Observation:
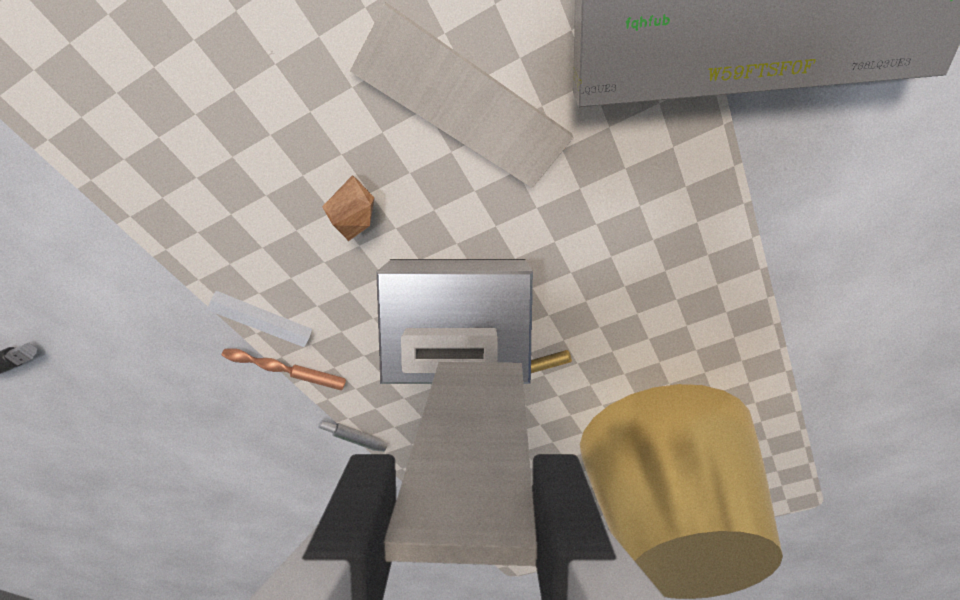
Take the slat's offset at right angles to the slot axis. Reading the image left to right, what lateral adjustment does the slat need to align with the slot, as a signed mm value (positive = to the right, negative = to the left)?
-11.8 mm
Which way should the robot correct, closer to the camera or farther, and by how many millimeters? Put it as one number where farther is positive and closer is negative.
+8.8 mm
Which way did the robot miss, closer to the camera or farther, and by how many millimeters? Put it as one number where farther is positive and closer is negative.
-8.8 mm
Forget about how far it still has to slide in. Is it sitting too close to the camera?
Yes
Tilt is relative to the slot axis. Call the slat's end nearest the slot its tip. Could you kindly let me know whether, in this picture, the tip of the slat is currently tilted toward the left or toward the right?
The tip is tilted toward the right.
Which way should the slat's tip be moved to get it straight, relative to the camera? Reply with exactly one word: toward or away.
away
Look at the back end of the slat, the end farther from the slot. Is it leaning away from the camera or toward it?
Away
